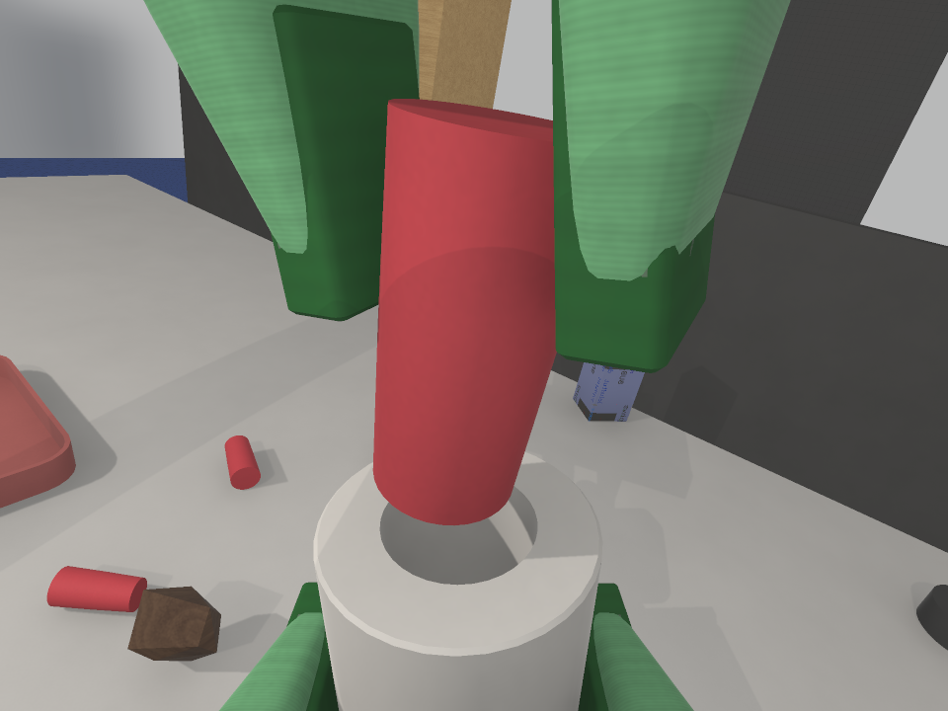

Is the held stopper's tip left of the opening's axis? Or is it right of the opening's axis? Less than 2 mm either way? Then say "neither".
neither
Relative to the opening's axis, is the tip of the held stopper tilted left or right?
Left
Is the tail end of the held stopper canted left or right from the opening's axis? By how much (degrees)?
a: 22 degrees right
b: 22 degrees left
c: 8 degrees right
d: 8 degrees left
c
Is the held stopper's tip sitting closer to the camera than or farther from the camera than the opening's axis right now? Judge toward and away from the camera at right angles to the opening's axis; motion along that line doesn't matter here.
Farther
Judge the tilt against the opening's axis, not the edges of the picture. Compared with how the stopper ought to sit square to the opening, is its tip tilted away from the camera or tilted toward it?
Away from the camera
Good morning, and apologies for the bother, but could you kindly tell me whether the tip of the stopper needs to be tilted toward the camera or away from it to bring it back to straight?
Toward
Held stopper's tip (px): (444, 470)
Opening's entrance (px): (459, 519)
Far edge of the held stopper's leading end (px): (445, 427)
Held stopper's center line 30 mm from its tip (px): (497, 164)
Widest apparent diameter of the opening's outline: 158 px
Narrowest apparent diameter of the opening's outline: 114 px
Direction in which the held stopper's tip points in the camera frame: [-0.16, 0.86, 0.49]
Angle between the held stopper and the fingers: 14 degrees
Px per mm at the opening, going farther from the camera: 6.8
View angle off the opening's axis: 47 degrees
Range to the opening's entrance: 5.8 cm
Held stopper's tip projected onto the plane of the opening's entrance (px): (445, 515)
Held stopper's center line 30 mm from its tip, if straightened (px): (438, 155)
